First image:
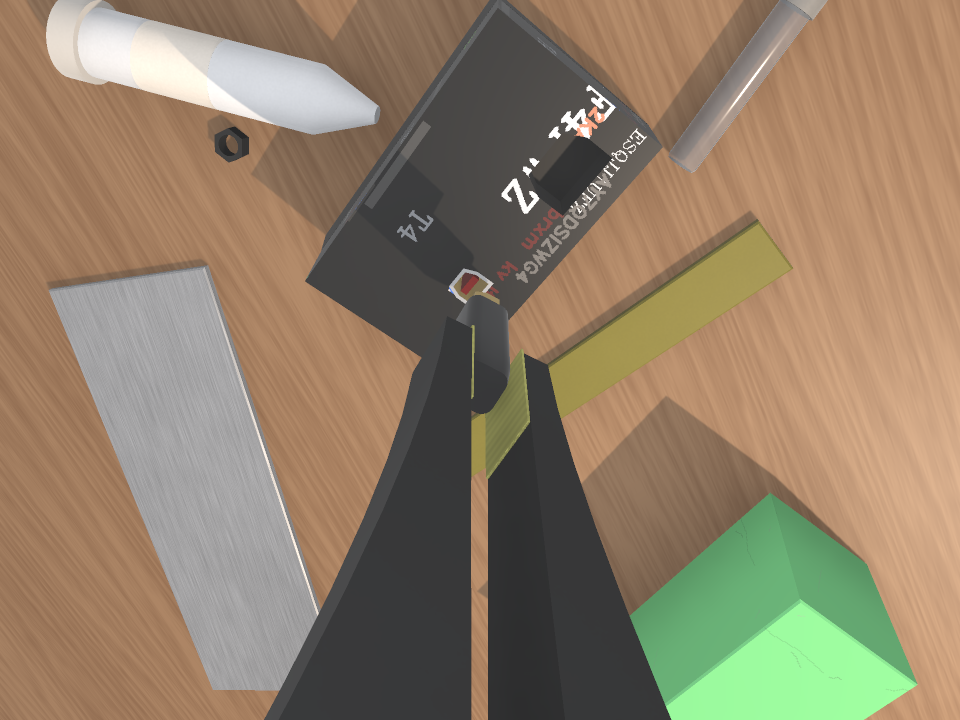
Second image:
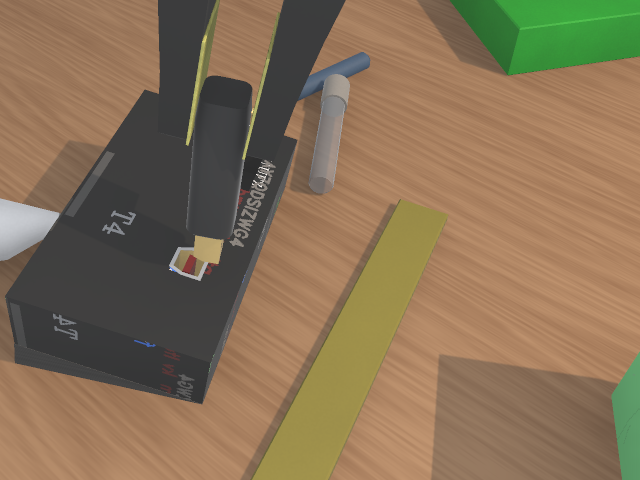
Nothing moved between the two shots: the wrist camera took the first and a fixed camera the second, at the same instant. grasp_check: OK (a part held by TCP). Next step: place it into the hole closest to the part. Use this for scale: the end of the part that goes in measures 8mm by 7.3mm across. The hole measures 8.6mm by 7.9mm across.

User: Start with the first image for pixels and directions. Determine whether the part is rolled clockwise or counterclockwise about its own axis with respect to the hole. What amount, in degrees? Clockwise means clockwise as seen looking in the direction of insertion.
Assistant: Counterclockwise, 8.1°

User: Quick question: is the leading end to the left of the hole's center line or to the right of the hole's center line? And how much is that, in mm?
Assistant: Right, 4.1 mm

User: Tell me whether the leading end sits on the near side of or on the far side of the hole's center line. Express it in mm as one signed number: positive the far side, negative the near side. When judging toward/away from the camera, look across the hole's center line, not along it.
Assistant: 2.4

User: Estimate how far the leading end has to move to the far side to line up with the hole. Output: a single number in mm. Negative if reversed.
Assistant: -2.4

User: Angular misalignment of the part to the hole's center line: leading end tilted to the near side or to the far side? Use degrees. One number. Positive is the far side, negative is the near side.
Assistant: 5.8

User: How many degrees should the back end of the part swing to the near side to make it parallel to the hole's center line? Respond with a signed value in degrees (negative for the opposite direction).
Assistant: -5.8

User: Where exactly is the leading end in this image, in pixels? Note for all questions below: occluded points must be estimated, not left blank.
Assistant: (481,304)

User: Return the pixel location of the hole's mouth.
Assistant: (469,286)

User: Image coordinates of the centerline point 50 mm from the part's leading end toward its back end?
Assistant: (478,379)

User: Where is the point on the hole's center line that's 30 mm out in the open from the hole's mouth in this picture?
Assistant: (464,334)

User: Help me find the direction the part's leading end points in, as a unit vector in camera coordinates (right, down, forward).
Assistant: [0.02, -0.42, 0.91]

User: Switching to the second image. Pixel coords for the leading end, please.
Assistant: (207,252)

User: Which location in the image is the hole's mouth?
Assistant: (189,261)

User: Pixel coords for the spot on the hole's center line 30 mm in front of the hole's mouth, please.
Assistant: (199,192)

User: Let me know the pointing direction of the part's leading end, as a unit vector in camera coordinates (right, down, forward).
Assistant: [-0.19, 0.70, 0.69]

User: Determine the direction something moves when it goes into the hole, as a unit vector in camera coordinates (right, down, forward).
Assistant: [-0.22, 0.63, 0.75]

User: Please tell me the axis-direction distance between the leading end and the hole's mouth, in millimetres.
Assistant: 6.6 mm

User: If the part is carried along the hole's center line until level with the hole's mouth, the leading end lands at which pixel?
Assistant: (205,266)

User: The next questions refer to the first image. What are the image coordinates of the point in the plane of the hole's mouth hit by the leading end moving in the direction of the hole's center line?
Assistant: (482,294)

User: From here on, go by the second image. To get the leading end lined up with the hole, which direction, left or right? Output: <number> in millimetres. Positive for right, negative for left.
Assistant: -4.6

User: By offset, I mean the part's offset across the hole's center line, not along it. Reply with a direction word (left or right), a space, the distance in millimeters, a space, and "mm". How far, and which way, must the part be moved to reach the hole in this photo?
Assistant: left 4.6 mm
